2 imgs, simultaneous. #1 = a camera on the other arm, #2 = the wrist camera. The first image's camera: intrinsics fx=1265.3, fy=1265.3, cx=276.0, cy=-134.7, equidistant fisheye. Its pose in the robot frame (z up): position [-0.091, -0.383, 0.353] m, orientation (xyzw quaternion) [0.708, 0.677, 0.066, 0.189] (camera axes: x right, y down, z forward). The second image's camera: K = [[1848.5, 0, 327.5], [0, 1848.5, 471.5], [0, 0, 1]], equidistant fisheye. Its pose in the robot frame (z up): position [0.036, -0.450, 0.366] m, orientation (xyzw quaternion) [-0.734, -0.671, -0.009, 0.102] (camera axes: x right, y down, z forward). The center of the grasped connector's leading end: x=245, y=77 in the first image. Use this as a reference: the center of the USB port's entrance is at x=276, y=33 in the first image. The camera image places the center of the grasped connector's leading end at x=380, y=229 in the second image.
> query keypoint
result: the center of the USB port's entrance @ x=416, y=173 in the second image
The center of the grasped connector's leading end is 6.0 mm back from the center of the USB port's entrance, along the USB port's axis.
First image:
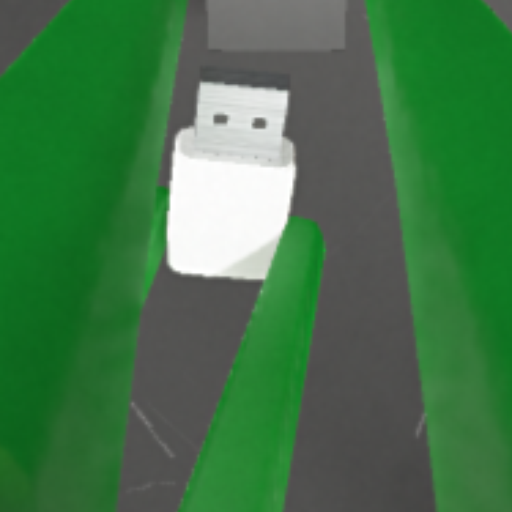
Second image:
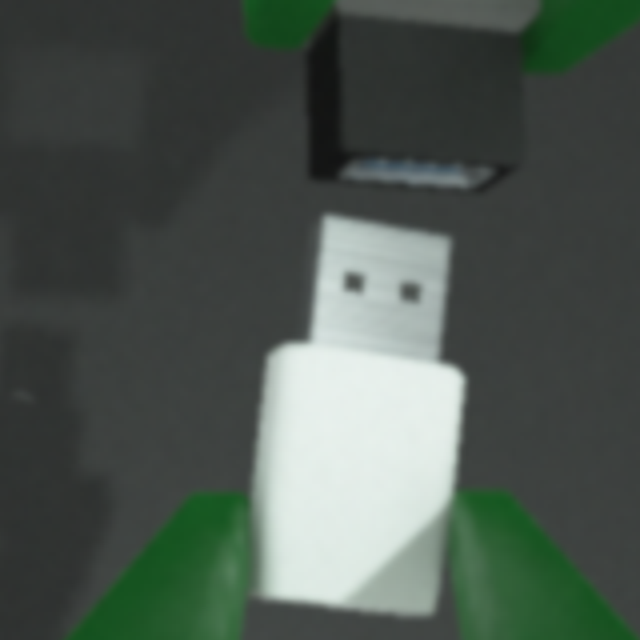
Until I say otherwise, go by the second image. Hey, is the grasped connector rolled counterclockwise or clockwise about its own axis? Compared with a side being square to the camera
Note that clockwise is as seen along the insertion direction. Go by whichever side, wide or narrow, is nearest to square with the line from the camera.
Clockwise
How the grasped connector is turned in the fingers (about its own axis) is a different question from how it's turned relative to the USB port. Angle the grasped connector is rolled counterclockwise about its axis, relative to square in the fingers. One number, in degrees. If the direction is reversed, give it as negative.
-18.1
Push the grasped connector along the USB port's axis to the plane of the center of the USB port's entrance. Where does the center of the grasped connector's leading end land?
x=378, y=165
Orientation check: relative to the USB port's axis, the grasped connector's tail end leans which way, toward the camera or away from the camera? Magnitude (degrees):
Away, 0.5°
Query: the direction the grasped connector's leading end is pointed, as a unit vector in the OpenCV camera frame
[0.11, -0.99, 0.11]
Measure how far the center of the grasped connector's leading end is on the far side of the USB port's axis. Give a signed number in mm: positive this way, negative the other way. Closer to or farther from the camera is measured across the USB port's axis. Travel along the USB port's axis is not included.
-2.9
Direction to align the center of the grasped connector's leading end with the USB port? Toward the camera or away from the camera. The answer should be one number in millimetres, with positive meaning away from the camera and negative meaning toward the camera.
2.9
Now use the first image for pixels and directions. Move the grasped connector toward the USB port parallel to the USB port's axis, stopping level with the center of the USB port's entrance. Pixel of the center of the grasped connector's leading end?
x=244, y=39
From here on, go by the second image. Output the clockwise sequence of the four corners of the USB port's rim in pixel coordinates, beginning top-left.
x=344, y=175, x=361, y=161, x=488, y=171, x=468, y=185
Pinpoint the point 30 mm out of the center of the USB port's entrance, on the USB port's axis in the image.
x=426, y=498
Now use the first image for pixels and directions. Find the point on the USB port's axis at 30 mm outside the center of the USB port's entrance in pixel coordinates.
x=276, y=211
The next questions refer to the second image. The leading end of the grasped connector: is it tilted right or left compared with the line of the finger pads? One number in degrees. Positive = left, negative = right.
-6.5
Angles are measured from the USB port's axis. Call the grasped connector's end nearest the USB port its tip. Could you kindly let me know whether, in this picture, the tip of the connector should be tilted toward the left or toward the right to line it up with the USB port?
The tip should be tilted toward the left.
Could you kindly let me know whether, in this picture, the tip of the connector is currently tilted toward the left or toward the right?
The tip is tilted toward the right.
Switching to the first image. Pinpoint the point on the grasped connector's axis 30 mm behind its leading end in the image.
x=224, y=241
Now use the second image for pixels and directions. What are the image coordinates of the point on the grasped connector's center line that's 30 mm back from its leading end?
x=345, y=563
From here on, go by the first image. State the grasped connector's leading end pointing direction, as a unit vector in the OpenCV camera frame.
[0.12, -0.90, -0.42]
